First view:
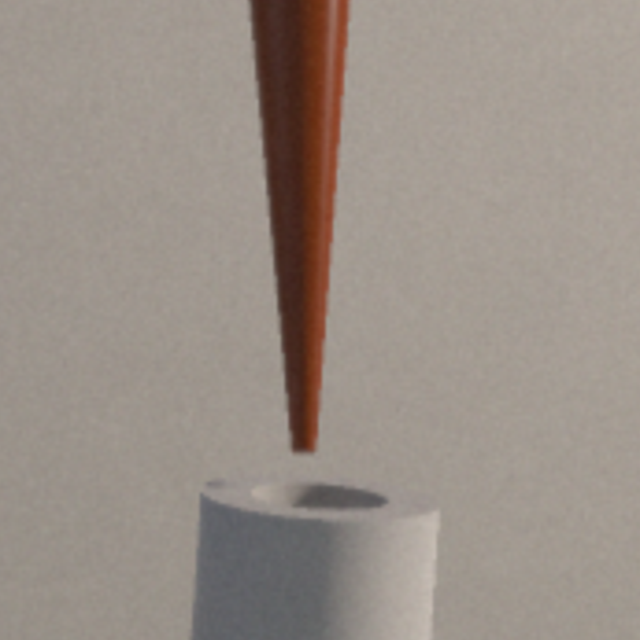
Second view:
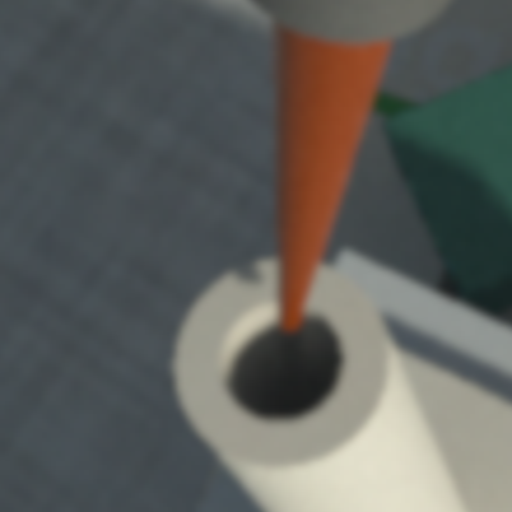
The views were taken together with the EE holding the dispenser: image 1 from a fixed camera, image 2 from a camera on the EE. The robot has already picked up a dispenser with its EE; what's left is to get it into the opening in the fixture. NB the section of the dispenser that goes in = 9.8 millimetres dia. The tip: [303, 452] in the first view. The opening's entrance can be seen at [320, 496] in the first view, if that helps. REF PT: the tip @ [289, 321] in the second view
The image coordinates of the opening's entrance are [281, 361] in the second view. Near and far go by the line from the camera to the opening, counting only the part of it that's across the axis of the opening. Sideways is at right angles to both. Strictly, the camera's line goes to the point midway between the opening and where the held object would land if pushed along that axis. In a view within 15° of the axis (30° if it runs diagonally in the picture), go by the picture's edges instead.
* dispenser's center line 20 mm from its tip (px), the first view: [301, 204]
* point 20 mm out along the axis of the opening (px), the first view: [337, 241]
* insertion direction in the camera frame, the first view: [-0.07, 1.00, -0.02]
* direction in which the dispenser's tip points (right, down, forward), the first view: [0.01, 0.93, -0.36]
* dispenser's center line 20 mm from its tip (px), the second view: [309, 181]
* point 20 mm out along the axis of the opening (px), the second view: [237, 288]
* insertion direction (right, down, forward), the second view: [-0.01, 0.45, 0.89]
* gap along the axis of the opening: 2.9 mm
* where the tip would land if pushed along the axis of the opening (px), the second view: [294, 331]
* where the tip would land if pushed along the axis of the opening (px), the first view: [301, 489]

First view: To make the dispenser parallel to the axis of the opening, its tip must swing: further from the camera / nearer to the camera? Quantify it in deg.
20° further

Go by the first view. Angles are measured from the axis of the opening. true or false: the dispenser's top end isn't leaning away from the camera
false

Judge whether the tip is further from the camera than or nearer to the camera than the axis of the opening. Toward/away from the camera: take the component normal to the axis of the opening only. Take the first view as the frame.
further

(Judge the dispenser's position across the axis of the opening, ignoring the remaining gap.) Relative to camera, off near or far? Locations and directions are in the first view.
Far

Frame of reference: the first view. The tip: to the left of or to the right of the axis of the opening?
left

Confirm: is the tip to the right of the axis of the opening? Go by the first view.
no

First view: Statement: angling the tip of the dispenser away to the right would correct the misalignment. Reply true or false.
false

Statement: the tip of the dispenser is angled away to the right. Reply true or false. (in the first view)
true

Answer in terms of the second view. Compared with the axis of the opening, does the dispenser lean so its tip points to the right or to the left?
left

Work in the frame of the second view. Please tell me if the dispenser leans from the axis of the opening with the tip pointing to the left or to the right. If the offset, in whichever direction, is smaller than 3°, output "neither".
left
